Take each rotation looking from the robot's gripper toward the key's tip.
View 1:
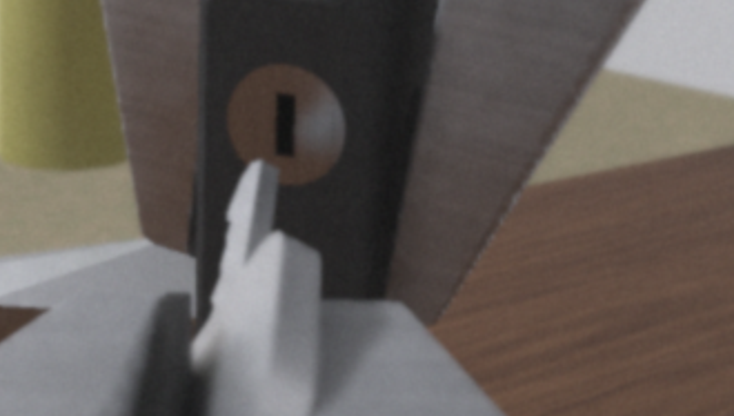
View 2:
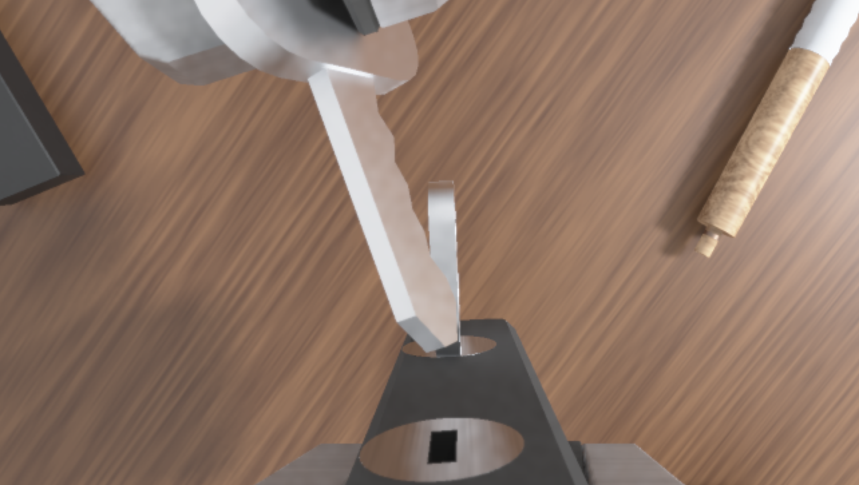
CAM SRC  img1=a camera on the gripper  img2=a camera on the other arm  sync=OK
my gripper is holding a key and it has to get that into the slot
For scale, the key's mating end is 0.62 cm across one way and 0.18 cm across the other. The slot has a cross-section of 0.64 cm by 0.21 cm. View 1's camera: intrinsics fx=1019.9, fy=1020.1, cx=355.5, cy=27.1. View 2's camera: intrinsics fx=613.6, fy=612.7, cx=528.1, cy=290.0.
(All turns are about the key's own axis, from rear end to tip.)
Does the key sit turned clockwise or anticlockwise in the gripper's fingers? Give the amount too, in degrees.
Clockwise, 29°
